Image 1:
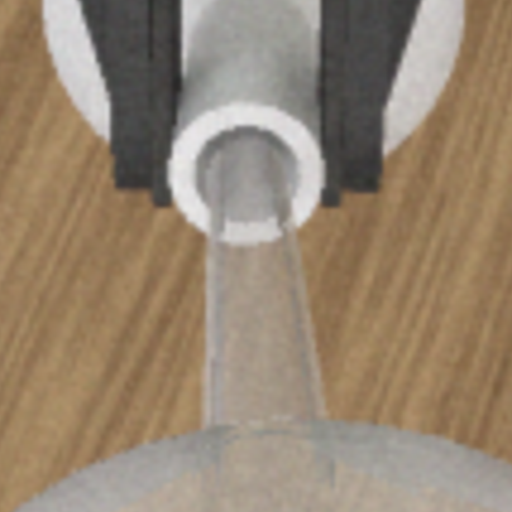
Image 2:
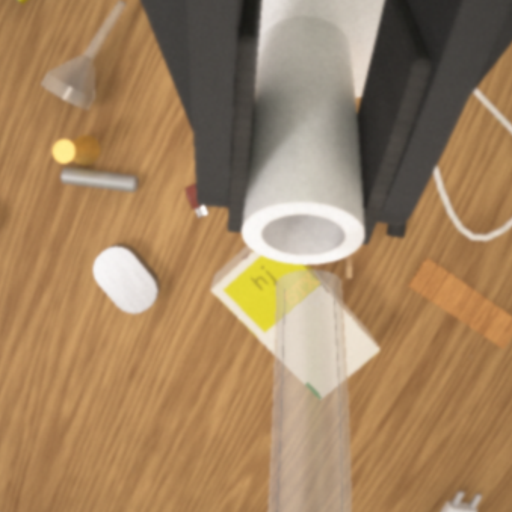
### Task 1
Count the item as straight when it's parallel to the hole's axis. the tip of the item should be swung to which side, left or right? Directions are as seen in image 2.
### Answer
right
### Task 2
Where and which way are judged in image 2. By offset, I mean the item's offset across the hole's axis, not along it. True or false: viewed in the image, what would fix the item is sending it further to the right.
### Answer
False
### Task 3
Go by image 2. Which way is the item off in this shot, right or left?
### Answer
It's off to the right.
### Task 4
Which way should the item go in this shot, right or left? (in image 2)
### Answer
It should go left.
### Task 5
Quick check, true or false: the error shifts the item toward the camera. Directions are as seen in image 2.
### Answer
True
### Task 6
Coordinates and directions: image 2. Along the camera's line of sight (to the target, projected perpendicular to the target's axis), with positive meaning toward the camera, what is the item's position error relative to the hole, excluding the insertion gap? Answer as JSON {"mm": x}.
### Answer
{"mm": 4.0}
